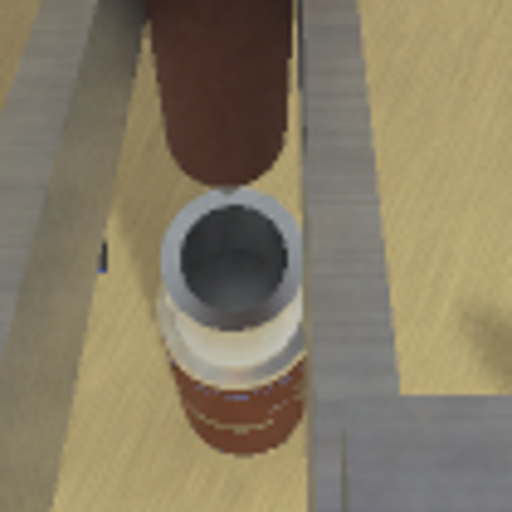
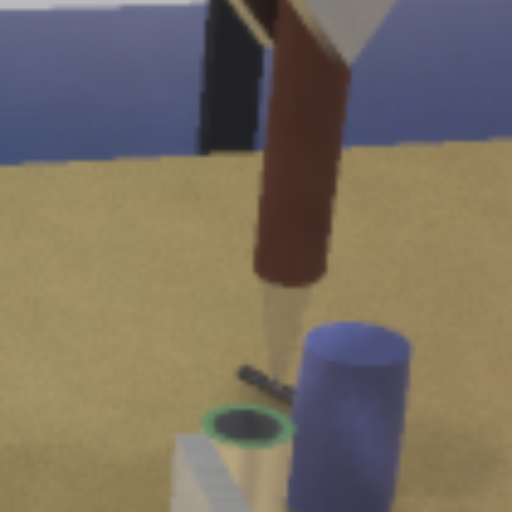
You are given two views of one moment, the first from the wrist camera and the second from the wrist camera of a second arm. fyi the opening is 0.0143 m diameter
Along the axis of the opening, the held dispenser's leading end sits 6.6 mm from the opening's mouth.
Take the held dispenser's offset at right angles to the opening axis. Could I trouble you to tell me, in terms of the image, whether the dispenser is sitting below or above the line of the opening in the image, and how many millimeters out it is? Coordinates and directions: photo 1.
Above, 7.7 mm

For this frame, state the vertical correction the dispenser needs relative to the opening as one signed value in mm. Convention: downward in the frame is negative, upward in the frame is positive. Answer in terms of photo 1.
-7.7 mm
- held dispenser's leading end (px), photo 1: (228, 187)
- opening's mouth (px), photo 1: (233, 257)
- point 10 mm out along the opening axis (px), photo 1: (232, 239)
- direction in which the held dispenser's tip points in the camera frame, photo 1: [-0.06, 0.42, 0.91]
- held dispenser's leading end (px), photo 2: (275, 386)
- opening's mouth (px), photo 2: (247, 425)
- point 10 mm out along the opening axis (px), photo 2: (251, 382)
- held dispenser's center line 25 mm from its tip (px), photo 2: (288, 273)
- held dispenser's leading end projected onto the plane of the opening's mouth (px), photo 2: (272, 414)
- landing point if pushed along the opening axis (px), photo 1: (230, 201)

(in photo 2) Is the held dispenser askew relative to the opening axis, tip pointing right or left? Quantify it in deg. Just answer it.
0°
